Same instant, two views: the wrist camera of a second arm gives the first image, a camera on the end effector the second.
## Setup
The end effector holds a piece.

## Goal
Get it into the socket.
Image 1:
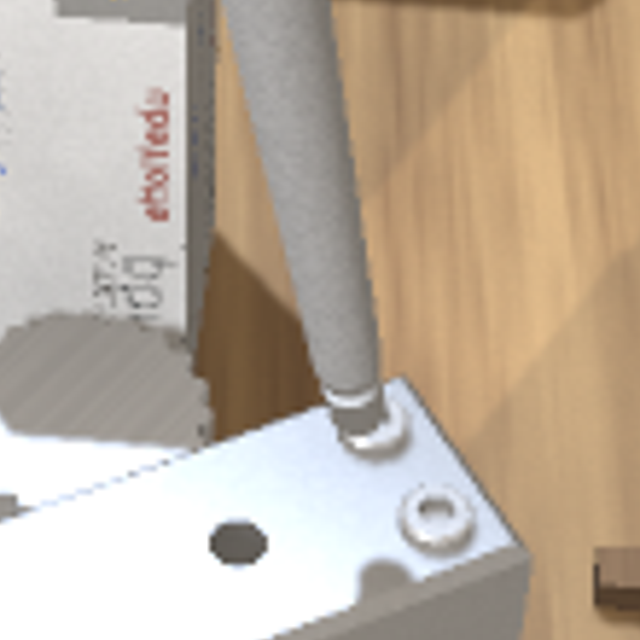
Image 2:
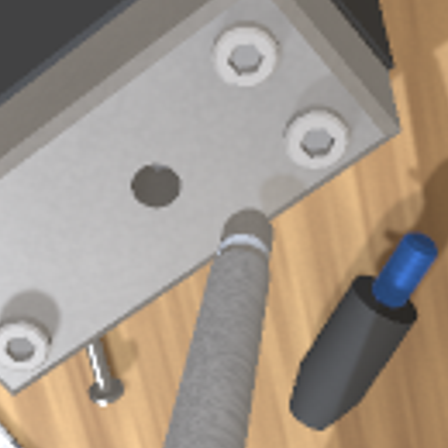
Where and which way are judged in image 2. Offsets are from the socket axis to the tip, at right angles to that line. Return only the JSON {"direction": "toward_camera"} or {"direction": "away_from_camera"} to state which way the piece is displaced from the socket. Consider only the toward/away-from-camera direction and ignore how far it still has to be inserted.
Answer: {"direction": "toward_camera"}

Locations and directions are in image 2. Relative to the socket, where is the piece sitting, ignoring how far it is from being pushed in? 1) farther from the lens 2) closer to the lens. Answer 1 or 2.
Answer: 2

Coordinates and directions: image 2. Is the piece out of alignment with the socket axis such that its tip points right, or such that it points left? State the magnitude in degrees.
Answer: right, 8.7°

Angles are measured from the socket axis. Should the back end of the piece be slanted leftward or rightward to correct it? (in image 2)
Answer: It should be slanted rightward.

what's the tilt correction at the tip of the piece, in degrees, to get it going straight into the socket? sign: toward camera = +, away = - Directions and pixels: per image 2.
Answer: -5.8°

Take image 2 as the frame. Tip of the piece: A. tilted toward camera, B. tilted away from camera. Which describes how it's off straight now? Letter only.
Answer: A
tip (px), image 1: (360, 422)
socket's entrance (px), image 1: (238, 543)
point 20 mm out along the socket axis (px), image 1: (243, 357)
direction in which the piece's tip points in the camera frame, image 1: [0.15, 0.59, 0.79]
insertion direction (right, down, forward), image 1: [-0.02, 0.65, 0.76]
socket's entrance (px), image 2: (156, 186)
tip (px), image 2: (250, 221)
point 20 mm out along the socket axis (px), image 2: (152, 313)
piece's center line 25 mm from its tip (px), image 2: (207, 435)
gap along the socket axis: 0.0118 m
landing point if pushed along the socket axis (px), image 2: (246, 151)
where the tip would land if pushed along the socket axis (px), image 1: (351, 528)

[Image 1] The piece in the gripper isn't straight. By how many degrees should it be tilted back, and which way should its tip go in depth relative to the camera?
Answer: 4.5°, tip toward the camera

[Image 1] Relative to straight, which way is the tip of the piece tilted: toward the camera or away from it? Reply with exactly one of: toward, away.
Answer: away

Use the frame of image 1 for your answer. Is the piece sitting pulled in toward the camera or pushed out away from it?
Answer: Pushed out away from the camera, 1.9 mm.

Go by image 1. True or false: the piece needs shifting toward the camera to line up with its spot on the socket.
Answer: True
